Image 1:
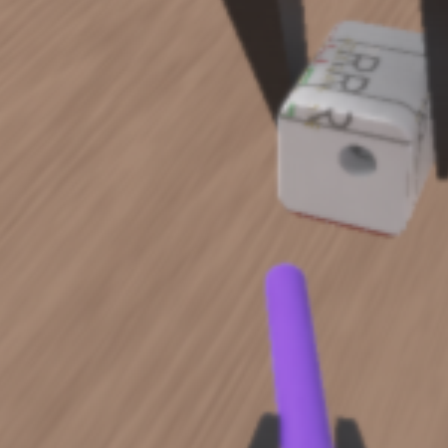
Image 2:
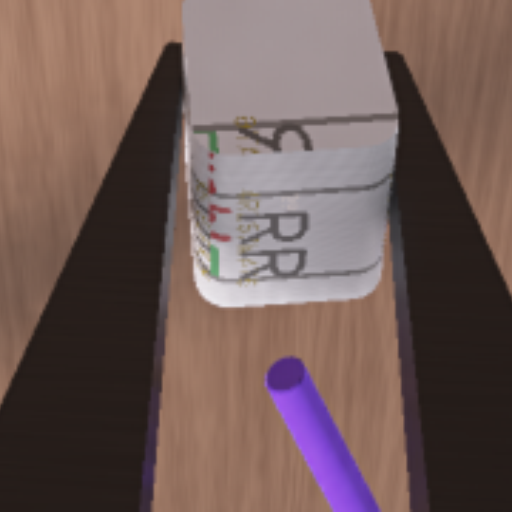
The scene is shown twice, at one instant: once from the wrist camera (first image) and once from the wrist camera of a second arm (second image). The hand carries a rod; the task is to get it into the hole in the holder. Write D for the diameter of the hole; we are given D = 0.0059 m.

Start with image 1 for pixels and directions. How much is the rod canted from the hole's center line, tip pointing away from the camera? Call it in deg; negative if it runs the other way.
+22
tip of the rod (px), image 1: (285, 282)
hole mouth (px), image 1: (357, 161)
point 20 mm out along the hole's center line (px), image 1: (316, 242)
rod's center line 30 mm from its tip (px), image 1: (301, 407)
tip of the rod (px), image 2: (284, 373)
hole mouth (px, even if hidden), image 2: (302, 231)
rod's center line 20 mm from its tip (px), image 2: (343, 484)
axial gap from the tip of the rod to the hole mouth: 29.2 mm
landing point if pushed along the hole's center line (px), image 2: (291, 233)
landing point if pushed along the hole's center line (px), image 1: (349, 158)
